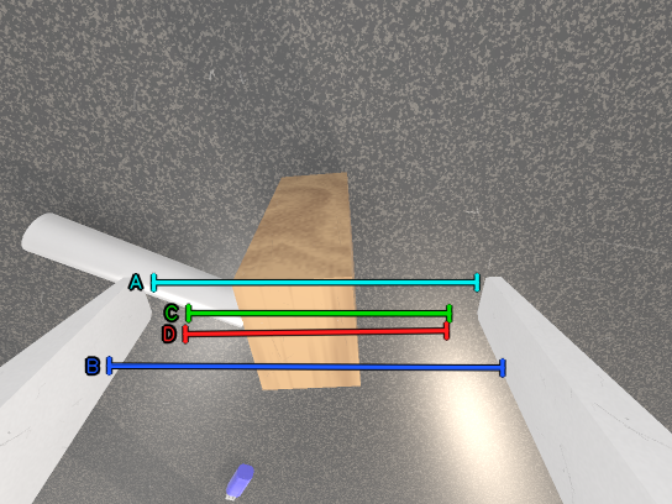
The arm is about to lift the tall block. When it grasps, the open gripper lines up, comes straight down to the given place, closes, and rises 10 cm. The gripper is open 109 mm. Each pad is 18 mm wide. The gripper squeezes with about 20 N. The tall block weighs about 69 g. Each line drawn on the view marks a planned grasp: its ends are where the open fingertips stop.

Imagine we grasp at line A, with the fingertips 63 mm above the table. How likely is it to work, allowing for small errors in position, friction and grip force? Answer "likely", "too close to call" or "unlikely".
likely
